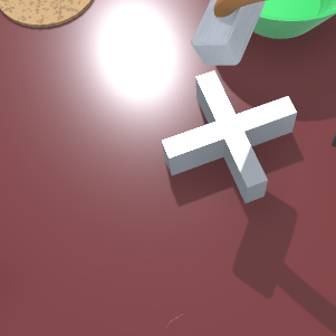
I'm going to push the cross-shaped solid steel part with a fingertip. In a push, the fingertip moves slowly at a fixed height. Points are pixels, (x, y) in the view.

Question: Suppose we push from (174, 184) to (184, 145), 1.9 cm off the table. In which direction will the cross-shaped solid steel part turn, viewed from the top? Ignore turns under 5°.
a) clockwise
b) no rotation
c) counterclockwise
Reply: a
